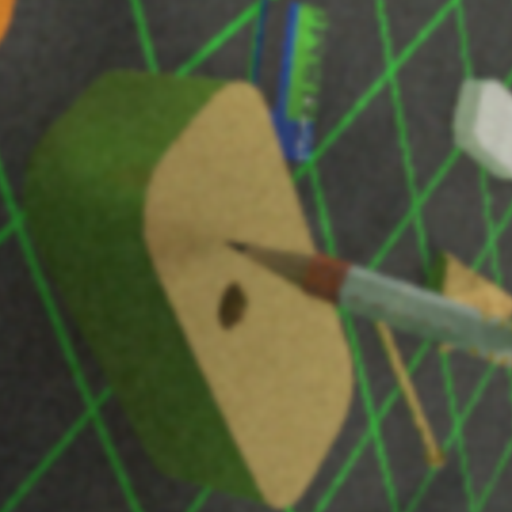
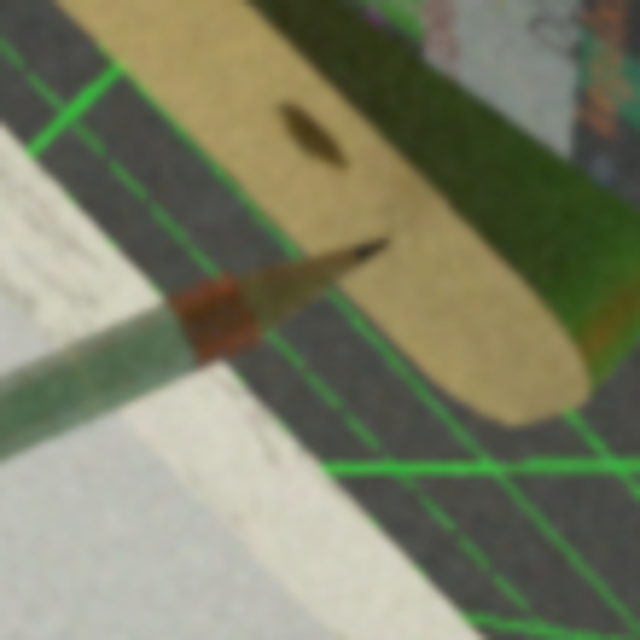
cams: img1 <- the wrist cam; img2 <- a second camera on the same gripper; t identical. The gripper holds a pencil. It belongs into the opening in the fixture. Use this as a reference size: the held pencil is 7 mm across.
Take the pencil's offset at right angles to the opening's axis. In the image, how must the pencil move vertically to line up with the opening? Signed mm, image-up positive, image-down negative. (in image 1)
-10.0 mm
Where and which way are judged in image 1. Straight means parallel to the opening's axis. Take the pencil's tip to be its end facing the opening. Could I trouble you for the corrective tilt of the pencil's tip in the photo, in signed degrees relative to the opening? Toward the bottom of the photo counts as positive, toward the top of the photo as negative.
+9°
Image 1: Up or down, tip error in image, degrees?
Up 9°
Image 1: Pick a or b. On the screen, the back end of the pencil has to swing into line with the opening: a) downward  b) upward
b
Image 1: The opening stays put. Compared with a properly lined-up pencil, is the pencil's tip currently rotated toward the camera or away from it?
The tip is rotated 18° toward the camera.
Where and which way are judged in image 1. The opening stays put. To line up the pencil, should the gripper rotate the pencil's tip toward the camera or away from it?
Rotate the tip 18° away from the camera.
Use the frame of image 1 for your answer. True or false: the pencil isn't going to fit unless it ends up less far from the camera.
False
